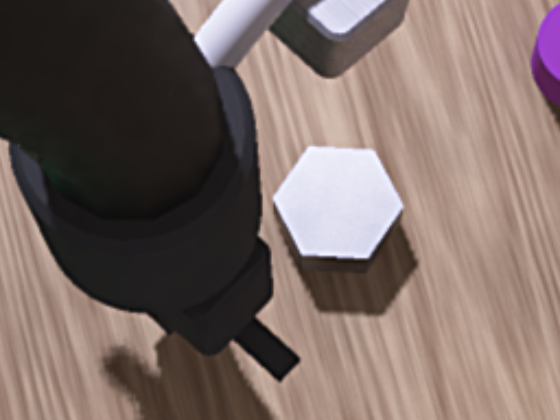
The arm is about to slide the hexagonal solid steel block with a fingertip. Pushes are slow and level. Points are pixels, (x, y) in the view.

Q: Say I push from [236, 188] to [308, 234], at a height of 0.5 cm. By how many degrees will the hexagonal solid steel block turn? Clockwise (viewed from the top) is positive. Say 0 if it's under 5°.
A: -18

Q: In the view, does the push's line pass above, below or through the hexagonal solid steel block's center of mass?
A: Below it

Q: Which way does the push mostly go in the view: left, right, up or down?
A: right
